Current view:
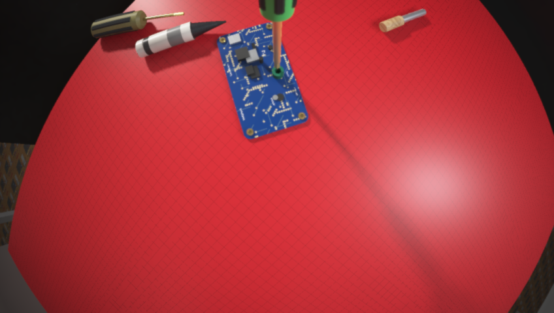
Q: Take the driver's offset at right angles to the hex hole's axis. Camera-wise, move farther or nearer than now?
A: Nearer
